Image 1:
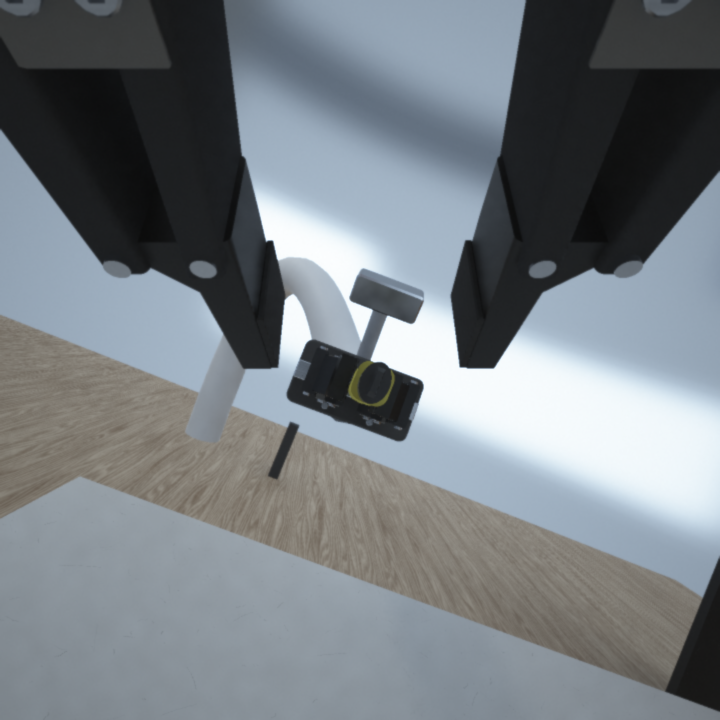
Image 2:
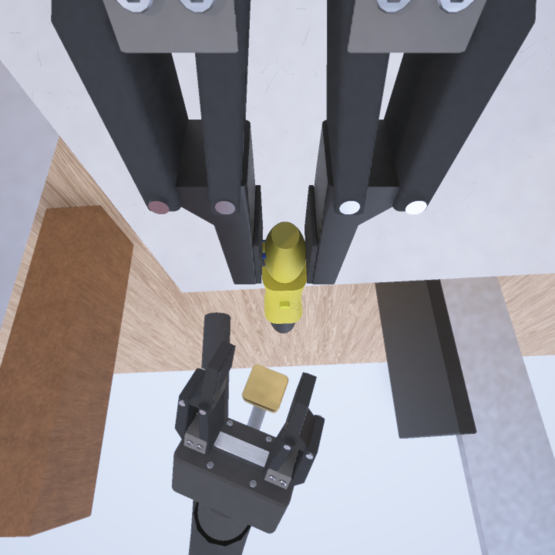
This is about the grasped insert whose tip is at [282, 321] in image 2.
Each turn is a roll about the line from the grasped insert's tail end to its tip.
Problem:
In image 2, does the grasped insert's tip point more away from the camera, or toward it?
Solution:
away

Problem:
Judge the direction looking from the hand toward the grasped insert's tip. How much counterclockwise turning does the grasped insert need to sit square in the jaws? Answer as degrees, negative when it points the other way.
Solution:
-2

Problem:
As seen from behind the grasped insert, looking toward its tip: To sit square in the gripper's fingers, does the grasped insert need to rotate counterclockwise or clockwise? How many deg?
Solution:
2 degrees clockwise

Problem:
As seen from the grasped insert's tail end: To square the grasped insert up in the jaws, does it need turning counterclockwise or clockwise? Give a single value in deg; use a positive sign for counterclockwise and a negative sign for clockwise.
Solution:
-2
